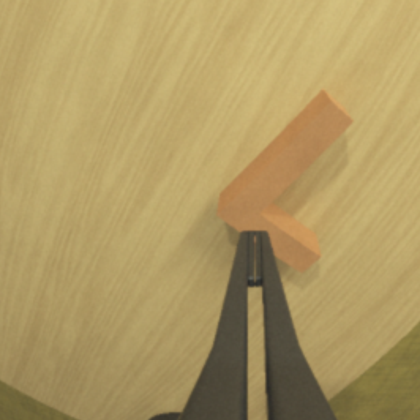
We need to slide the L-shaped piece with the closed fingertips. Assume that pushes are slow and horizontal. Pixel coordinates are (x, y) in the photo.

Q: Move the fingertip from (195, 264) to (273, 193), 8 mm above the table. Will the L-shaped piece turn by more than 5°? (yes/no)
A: no
